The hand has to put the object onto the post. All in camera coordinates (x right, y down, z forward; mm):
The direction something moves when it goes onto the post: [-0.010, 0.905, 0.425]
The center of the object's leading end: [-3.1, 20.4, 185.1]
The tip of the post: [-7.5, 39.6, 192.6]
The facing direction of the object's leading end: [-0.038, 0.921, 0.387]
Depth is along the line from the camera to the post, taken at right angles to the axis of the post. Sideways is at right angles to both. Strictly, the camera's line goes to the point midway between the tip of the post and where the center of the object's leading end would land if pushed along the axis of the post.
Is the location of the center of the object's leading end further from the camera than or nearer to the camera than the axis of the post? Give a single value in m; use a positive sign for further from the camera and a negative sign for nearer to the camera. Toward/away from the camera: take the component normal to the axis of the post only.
0.001
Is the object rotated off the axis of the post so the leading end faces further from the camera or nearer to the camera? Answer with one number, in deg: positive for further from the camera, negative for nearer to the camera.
-2
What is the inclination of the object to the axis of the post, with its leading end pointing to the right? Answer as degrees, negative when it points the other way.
-2
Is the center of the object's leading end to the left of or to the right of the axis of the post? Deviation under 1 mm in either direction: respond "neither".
right
